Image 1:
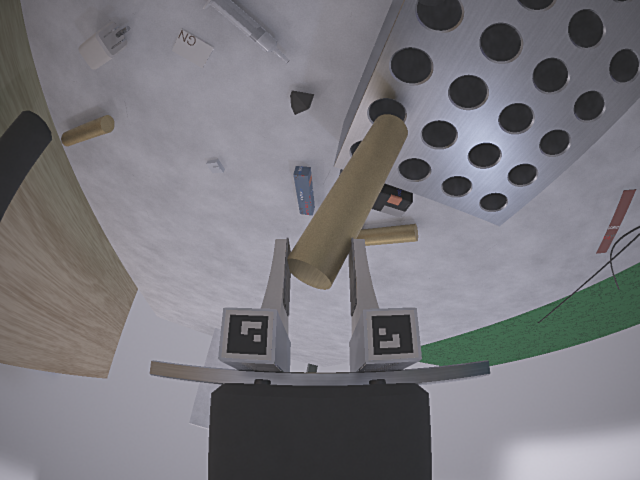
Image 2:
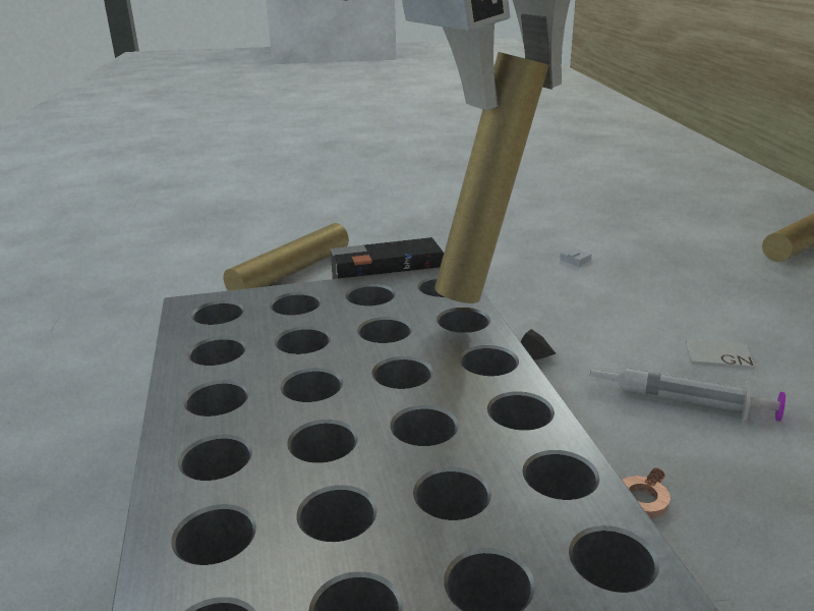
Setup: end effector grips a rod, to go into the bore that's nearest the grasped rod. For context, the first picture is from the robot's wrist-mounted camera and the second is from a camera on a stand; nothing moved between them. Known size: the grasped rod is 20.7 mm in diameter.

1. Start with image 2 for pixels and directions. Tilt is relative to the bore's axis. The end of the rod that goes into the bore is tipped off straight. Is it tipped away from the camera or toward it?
toward
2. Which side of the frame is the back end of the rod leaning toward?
Right
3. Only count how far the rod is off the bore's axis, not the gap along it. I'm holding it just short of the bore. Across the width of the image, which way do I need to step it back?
To the right.
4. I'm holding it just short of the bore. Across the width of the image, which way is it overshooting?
To the left.
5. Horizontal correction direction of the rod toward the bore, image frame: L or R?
R
